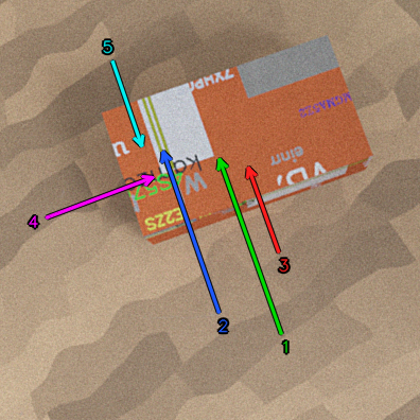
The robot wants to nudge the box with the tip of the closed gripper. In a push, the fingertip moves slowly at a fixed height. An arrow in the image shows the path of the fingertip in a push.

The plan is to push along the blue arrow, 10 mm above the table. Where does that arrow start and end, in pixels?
From [218, 312] to [163, 152]

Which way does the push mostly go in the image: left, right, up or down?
up

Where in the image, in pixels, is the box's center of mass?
[238, 142]

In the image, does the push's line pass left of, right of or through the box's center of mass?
Left of it

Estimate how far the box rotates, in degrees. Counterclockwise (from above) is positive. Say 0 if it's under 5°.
-43
